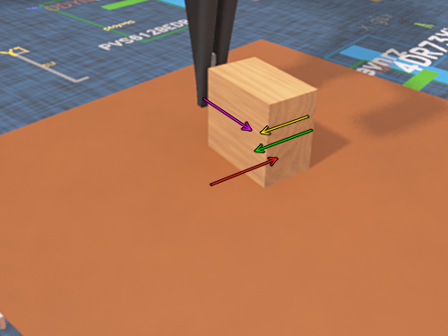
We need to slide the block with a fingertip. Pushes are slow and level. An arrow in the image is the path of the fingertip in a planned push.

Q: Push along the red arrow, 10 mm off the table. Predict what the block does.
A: It slides, and turns counterclockwise by about 35° (seen from above).
